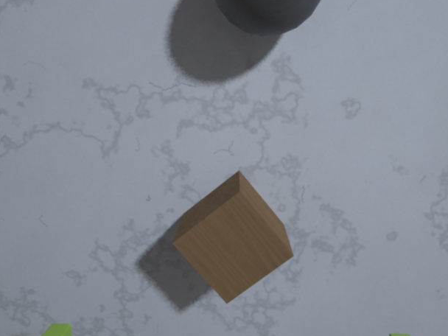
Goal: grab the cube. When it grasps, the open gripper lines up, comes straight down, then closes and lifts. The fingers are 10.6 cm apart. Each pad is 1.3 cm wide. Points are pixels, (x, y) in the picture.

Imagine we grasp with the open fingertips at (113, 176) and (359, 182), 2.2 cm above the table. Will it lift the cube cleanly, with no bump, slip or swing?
No.
